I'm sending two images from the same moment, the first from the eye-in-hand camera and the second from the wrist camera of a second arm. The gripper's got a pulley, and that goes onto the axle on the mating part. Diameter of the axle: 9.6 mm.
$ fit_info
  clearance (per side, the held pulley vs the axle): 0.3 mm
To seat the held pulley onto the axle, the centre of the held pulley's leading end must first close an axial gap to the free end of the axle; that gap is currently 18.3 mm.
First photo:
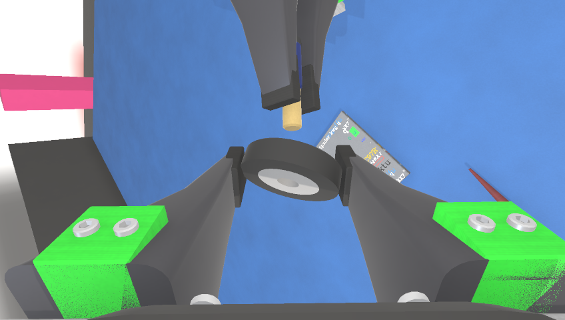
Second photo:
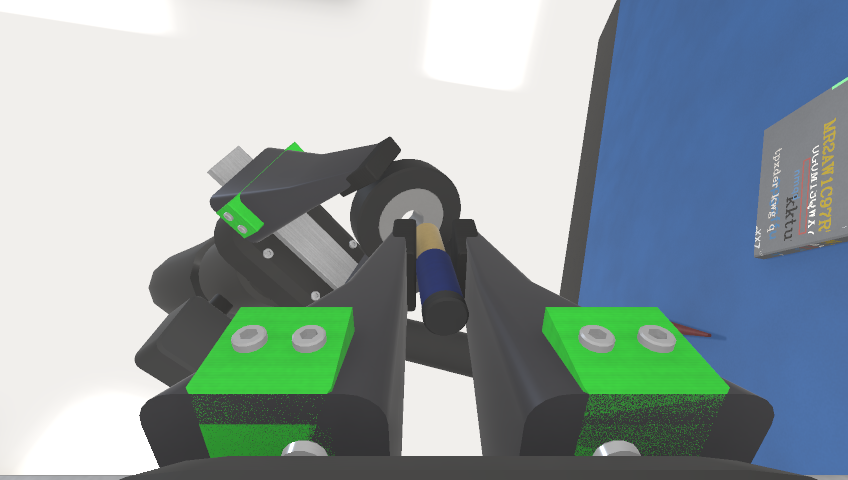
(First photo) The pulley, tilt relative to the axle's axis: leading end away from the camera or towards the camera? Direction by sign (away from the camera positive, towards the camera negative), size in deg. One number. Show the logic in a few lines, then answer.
If it were straight, the pulley would be seen about 79° from end-on
It's seen about 67° from end-on
Its rear end leans 79 - 67 = 12° towards the camera, so its leading end points away from the camera
Answer: 12
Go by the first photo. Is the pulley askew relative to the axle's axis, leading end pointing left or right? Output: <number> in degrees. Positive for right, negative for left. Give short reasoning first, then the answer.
Leading end at (293, 162)
10 mm back along its center line: (288, 182)
If it were straight, that would be at (293, 183)
The difference has a component of 5.6 px left
At about 2.19 px/mm, that's 5.6 / 2.19 = 2.6 mm
Its rear end leans asin(2.6 / 10) = 15° that way, so its leading end points right
Answer: 15
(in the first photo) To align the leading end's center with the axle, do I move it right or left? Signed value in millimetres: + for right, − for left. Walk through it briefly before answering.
Leading end at (293, 162), axle at (292, 128)
Gap along the axis ≈ 18.3 mm
Pushed straight on, it lands at (292, 125)
Its miss has a component of 0.4 px right
Scale that way ≈ 2.03 px/mm
Offset = 0.4 / 2.03 = 0.2 mm
Answer: -0.2
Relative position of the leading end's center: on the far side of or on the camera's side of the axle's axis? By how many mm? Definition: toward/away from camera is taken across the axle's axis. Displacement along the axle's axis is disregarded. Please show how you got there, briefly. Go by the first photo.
The first photo: leading end at (293, 162), axle at (292, 128)
The second photo: leading end at (412, 221), axle at (426, 234)
Let g be the gap along the axis, d the offset away from the first photo's camera, and s the offset to the right in the first photo
s ≈ 0.2 mm
In the first photo it looks 15.9 mm out along the axis: 0.95 g + 0.32 d = 15.9
In the second photo it looks -4.3 mm across the axis (right is positive): 0.92 d + 0.38 s = -4.3
Solving: g = 18.3 mm, d = -4.8 mm
Answer: Camera's side, 4.8 mm
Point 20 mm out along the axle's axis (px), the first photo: (293, 167)
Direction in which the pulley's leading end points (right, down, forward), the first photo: [0.26, -0.88, 0.40]
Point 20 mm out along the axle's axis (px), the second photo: (421, 213)
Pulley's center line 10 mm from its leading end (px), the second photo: (402, 211)
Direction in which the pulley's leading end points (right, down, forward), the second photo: [0.41, 0.47, -0.78]
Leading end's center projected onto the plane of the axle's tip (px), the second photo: (415, 241)
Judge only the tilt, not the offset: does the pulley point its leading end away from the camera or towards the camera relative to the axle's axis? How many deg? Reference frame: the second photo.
Away, 9 deg
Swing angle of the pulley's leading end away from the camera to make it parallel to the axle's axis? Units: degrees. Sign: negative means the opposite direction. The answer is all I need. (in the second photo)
-9
